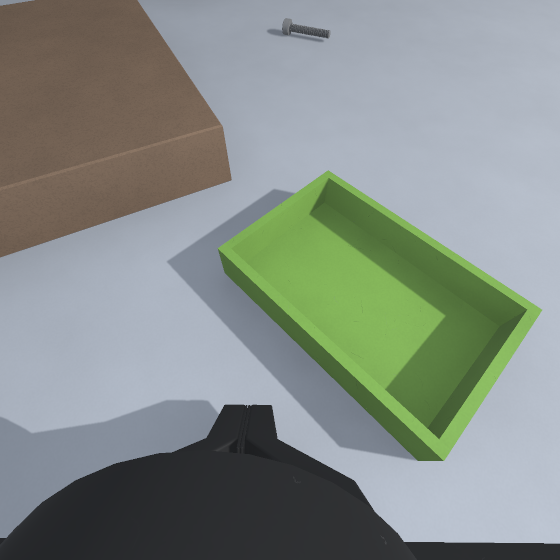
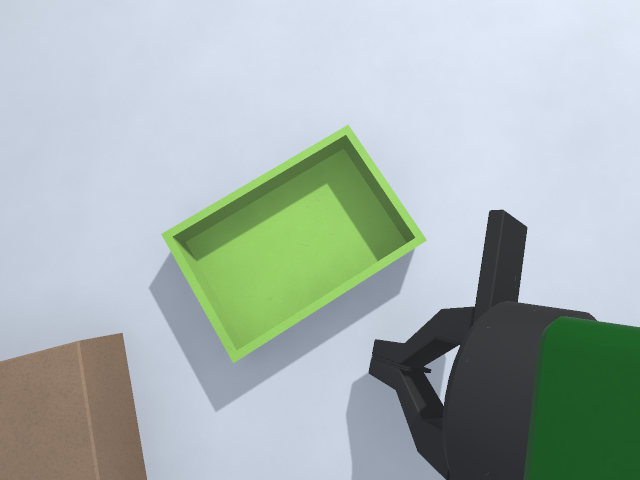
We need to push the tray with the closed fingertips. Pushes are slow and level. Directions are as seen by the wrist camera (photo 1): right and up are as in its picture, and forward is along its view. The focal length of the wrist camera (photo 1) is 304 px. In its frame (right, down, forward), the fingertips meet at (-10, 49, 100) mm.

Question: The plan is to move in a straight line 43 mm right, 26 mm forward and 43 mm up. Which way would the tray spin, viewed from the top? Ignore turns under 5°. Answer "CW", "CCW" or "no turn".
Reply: no turn
